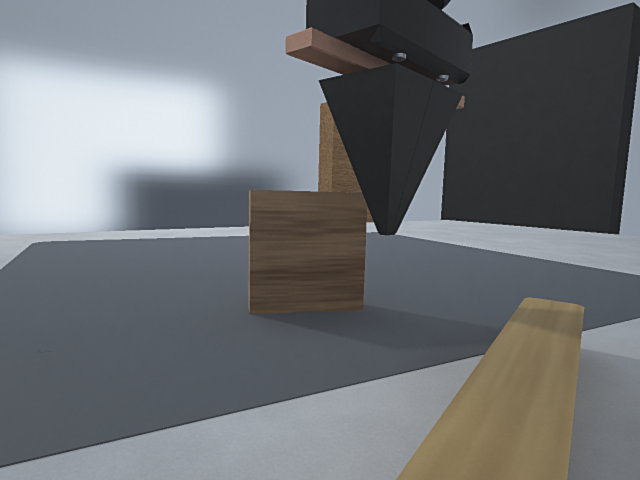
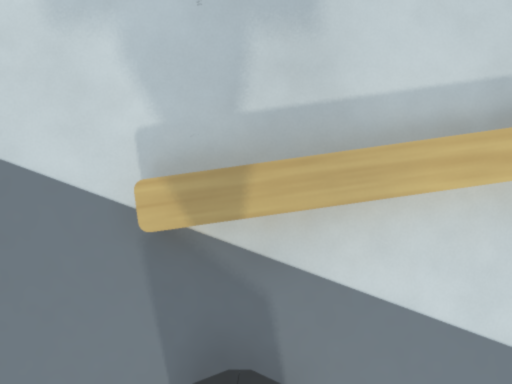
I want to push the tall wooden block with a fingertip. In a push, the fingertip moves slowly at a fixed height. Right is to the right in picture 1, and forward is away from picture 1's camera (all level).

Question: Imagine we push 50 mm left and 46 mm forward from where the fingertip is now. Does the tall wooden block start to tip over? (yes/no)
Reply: yes
